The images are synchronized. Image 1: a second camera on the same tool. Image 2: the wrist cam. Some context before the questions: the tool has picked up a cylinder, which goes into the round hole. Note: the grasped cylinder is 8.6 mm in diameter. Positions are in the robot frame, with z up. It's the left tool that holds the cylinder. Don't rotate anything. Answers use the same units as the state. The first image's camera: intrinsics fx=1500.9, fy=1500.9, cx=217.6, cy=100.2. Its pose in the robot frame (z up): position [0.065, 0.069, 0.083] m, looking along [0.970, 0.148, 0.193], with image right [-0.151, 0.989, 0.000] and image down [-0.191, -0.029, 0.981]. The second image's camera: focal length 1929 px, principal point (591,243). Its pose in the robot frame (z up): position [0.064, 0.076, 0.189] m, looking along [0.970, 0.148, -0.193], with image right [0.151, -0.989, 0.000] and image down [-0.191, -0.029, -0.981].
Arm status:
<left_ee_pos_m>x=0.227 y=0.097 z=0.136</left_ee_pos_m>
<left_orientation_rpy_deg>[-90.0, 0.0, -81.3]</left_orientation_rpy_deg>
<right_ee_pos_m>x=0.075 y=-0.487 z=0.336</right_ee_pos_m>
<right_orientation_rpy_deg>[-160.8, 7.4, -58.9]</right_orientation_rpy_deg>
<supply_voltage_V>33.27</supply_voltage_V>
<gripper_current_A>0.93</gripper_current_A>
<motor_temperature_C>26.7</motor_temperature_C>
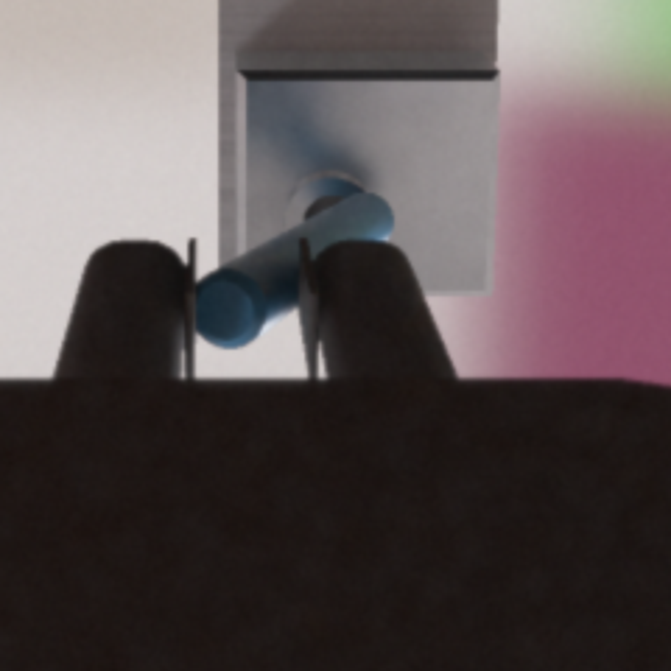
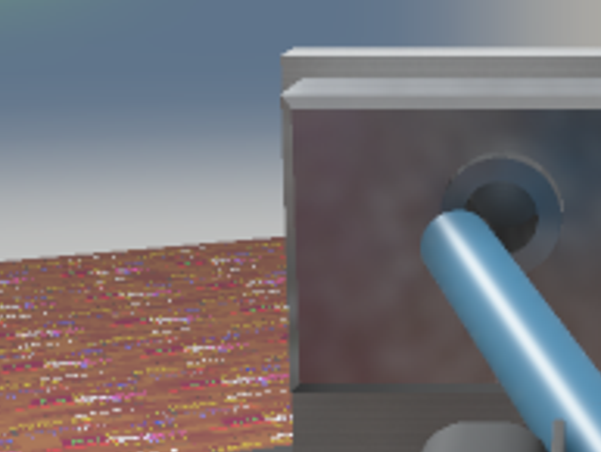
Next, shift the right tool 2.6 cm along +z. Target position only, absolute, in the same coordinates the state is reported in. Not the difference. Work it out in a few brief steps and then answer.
Now at x=0.075 y=-0.487 z=0.336
Move by x=0.000 y=0.000 z=0.026
x: 0.075 + 0.000 = 0.075
y: -0.487 + 0.000 = -0.487
z: 0.336 + 0.026 = 0.362
Answer: x=0.075 y=-0.487 z=0.362

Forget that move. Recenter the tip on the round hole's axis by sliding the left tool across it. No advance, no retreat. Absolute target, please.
x=0.228 y=0.092 z=0.138
